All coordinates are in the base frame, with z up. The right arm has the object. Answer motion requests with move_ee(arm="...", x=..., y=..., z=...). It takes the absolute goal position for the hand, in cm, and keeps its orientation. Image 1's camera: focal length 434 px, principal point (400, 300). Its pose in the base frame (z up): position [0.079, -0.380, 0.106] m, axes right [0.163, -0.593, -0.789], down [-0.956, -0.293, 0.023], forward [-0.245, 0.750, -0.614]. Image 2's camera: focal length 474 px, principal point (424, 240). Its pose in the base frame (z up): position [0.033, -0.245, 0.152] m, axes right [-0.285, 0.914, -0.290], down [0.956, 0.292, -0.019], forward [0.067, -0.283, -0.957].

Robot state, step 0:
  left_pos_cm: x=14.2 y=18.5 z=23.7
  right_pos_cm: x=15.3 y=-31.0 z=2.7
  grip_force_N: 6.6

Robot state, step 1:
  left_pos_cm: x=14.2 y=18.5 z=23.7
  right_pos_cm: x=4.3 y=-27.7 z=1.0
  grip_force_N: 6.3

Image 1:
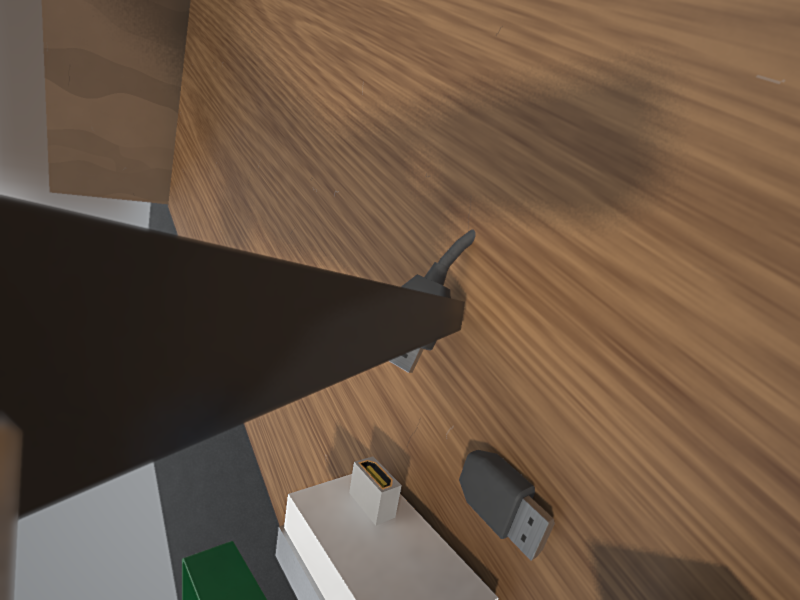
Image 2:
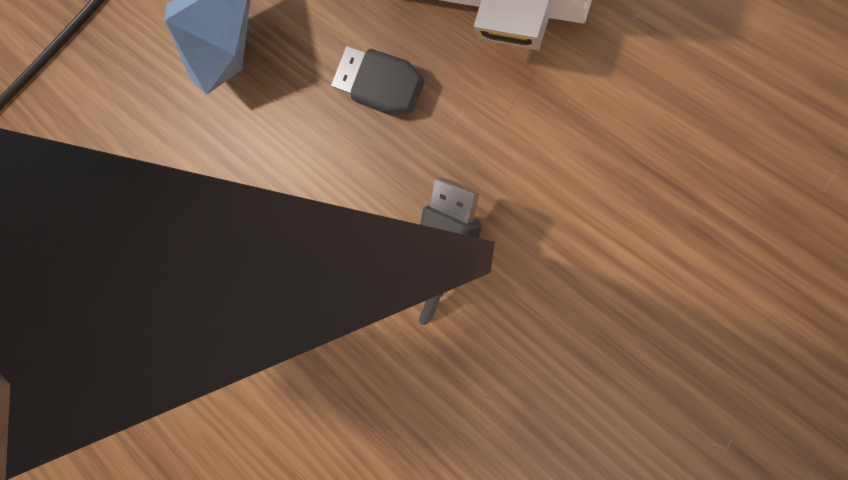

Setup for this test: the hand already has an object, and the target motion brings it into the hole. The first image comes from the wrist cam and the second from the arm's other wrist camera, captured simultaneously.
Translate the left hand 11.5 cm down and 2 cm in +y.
move_ee(arm="left", x=14.2, y=20.5, z=12.2)
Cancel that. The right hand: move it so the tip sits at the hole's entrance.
move_ee(arm="right", x=0.0, y=-27.6, z=0.9)
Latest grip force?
6.3 N
